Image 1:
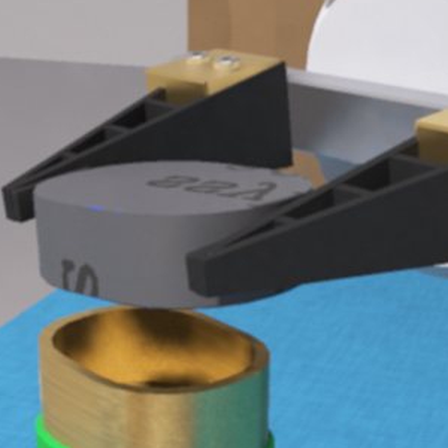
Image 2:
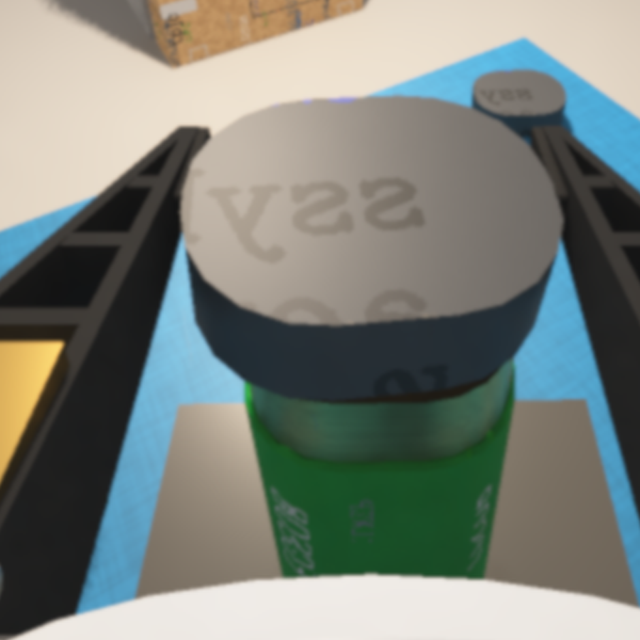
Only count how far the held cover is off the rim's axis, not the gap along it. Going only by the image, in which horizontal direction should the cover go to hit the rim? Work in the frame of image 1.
Leftward
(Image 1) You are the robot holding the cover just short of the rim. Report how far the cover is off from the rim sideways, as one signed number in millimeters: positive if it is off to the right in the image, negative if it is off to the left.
+3.4 mm
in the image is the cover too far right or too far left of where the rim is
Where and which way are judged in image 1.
too far right
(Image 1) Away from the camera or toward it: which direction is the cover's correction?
Toward the camera.
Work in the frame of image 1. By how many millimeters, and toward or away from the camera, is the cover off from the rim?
1.0 mm away from the camera.
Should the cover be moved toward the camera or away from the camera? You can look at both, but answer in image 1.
toward the camera
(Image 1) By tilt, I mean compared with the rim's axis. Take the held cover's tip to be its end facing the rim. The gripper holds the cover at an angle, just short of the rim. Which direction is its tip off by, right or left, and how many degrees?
Right, 3 degrees
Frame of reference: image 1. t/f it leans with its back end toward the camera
false
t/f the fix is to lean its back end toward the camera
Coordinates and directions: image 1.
true
